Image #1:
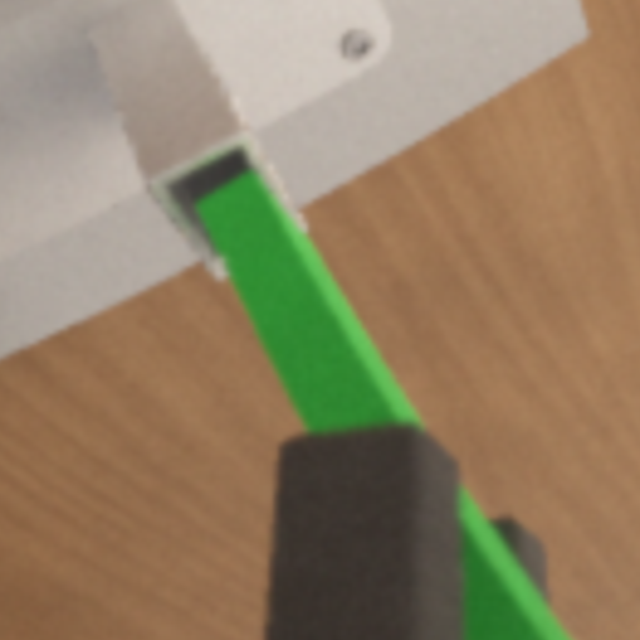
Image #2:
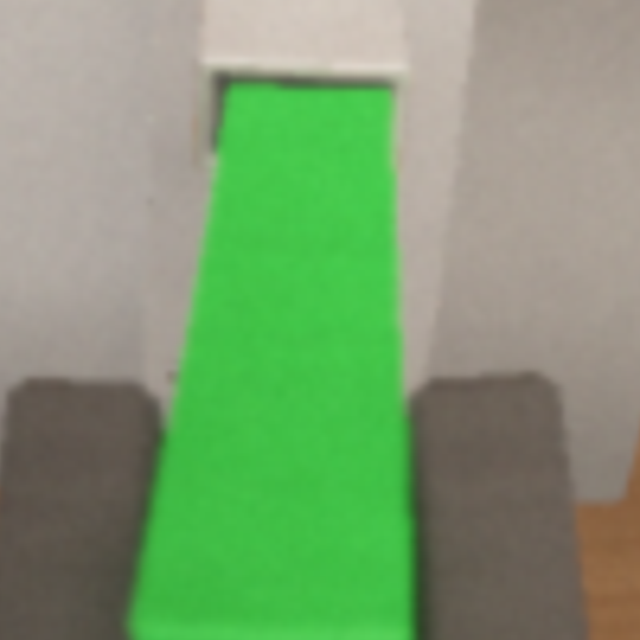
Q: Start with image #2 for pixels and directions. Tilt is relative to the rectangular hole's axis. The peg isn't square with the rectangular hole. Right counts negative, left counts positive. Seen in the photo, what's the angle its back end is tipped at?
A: 3°
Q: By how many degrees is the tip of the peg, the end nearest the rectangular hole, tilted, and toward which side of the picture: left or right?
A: 3° to the right
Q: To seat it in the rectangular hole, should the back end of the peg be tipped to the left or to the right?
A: right
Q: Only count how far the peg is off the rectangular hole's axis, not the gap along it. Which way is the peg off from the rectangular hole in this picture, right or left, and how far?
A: Right, 1 mm
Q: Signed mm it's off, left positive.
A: -1 mm
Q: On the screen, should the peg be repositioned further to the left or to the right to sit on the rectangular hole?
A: It should be repositioned further to the left.
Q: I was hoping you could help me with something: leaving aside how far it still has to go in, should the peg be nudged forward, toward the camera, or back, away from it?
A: back
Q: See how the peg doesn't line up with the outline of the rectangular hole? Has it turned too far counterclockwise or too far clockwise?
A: counterclockwise
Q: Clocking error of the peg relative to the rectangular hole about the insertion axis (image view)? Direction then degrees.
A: CCW 4 deg
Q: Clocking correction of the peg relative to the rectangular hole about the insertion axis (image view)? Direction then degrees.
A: CW 4 deg
